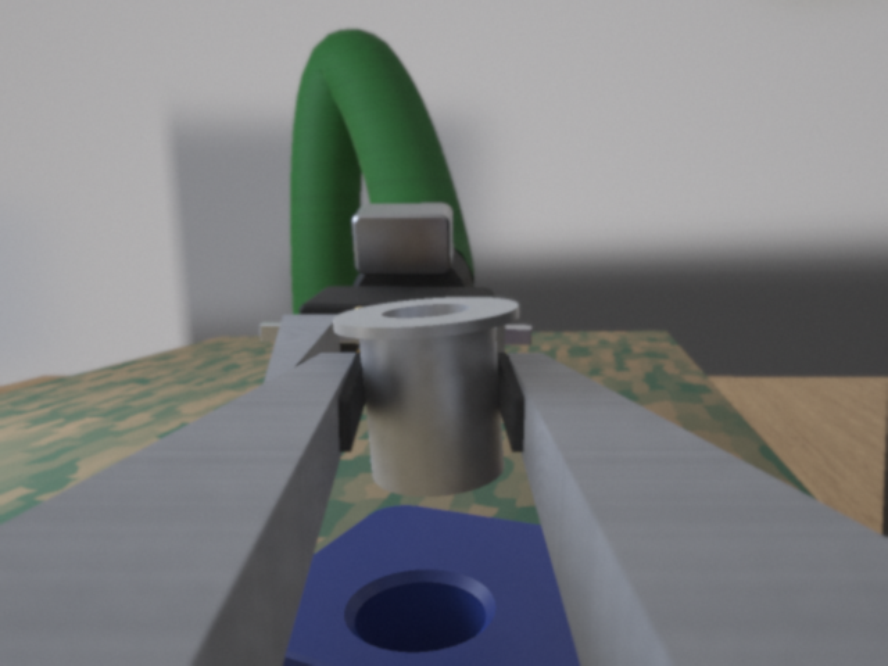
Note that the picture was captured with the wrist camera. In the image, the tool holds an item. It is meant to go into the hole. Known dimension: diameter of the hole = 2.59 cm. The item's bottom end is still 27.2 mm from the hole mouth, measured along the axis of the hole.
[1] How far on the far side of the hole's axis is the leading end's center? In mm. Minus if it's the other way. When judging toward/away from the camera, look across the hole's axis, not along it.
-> 1.4

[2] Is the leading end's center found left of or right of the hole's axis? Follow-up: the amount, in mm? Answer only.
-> right, 4.8 mm

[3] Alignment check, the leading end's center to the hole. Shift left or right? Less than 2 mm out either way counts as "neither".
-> left

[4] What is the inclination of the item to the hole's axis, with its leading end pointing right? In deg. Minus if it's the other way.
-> 2

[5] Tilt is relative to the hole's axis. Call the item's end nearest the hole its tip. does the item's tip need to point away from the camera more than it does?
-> no

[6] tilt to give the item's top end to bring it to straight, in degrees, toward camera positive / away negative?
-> -3°
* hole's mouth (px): (419, 606)
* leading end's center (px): (438, 468)
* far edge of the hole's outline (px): (419, 573)
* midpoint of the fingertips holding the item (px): (431, 374)
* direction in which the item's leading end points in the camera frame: [0.08, 0.98, 0.16]
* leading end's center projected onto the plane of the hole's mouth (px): (444, 601)
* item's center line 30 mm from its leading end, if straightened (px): (431, 314)
